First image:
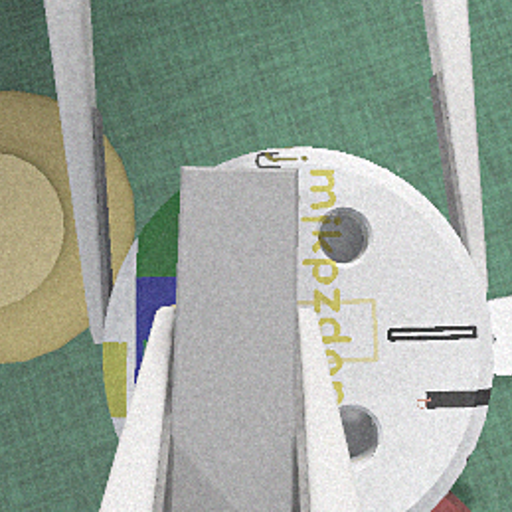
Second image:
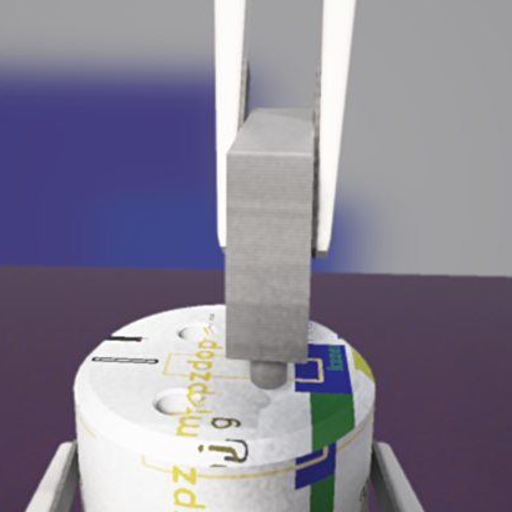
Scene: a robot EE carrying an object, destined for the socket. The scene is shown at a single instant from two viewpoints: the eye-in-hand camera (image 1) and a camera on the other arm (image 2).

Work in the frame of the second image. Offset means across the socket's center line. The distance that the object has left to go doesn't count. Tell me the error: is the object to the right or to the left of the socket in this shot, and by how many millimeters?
To the right, 14.4 millimeters
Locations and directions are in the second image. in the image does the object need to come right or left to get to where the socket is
left
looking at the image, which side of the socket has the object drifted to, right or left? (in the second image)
right
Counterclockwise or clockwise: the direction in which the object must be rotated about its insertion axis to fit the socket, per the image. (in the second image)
counterclockwise
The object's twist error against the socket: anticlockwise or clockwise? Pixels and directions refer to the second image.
The twist error is clockwise.
